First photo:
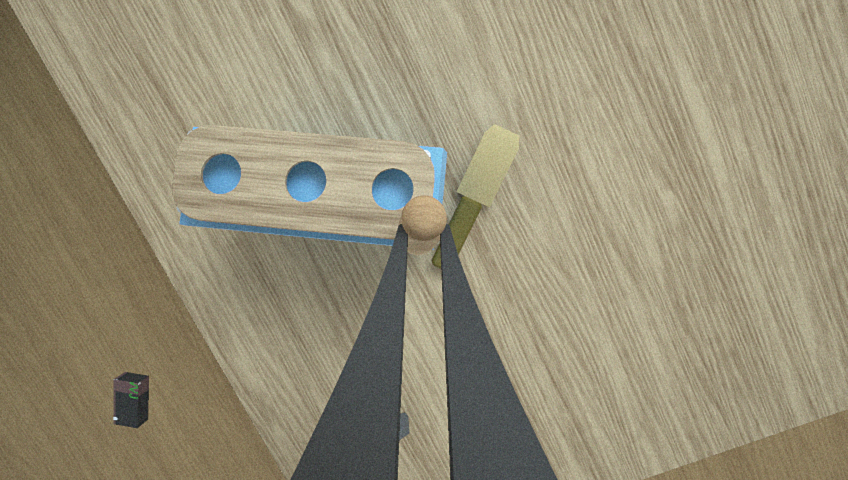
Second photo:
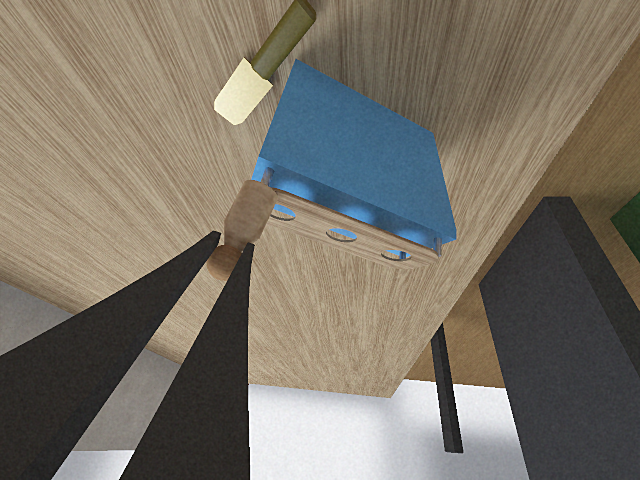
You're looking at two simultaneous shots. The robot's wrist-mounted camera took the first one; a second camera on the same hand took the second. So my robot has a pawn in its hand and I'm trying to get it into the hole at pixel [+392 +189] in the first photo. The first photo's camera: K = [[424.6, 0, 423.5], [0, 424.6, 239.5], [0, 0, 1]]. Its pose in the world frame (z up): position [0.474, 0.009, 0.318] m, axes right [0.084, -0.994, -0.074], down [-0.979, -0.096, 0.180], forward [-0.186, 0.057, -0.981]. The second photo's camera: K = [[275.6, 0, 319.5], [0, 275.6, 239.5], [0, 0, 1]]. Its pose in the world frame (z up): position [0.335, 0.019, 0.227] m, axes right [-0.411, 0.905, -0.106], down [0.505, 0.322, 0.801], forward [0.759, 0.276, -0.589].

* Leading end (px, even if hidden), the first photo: (418, 235)
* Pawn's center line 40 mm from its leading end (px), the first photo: (424, 218)
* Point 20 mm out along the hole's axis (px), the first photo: (386, 179)
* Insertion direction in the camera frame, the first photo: [0.05, 0.07, 1.00]
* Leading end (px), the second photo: (261, 190)
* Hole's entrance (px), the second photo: (279, 212)
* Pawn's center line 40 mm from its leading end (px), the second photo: (225, 262)
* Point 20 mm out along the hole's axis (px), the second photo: (269, 243)
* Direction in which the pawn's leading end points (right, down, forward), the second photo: [0.33, -0.88, 0.33]
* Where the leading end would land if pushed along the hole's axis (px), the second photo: (262, 187)
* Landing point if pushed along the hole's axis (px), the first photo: (418, 235)

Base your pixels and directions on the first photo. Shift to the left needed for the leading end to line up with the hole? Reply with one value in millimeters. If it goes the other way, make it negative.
12.2

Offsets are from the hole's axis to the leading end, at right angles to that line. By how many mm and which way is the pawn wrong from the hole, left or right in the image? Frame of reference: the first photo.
12.2 mm right

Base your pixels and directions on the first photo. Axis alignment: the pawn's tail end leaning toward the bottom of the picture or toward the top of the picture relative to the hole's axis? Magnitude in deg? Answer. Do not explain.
Up, 4°

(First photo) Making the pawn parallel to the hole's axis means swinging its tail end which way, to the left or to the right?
Left

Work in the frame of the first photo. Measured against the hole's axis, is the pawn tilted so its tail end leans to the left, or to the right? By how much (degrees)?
Right, 7°

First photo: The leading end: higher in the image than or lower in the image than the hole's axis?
Lower
